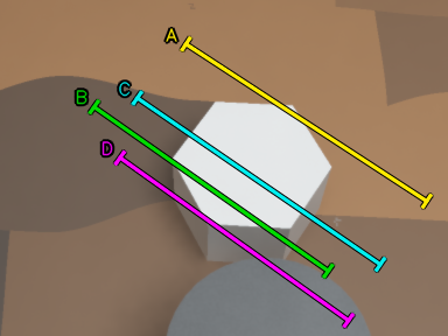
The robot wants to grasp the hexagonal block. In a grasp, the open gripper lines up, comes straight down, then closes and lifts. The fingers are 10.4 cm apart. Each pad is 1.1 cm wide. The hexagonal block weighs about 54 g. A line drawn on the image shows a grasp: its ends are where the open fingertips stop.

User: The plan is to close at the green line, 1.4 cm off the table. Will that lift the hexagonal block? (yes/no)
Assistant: yes
